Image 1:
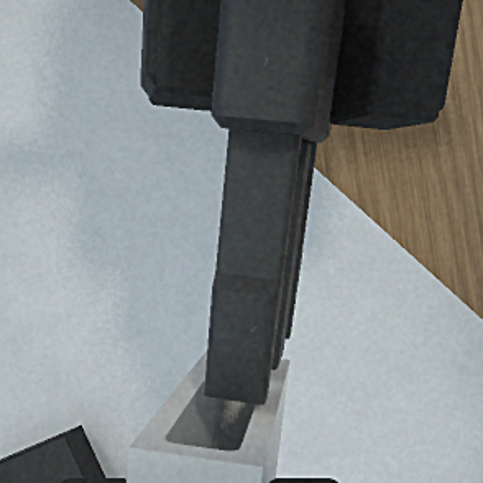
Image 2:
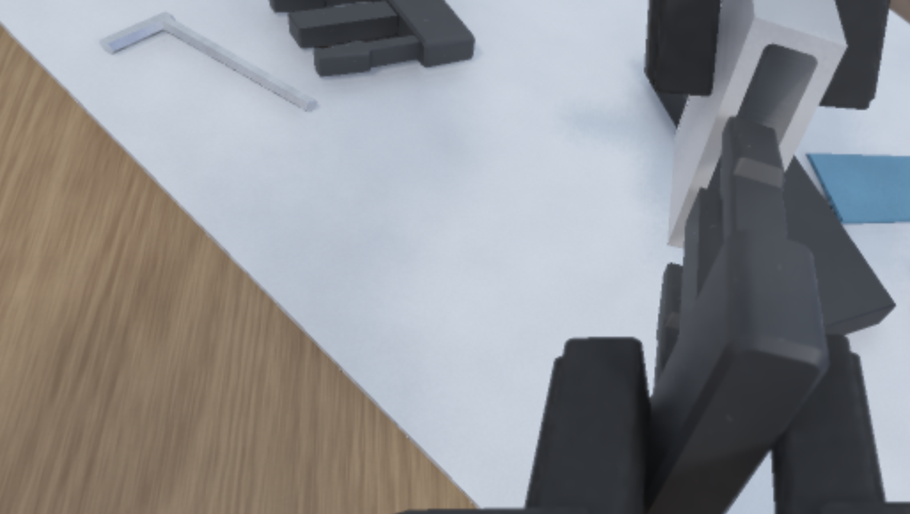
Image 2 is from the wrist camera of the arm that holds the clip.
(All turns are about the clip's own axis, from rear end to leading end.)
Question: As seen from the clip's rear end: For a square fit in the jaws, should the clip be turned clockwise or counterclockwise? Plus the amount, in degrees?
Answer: Counterclockwise, 20°
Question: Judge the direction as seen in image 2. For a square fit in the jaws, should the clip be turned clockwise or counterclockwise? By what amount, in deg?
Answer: Counterclockwise, 20°
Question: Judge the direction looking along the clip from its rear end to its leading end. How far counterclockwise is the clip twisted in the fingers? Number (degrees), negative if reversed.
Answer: -20
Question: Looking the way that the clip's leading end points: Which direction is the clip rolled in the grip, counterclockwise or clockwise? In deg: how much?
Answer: Clockwise, 20°
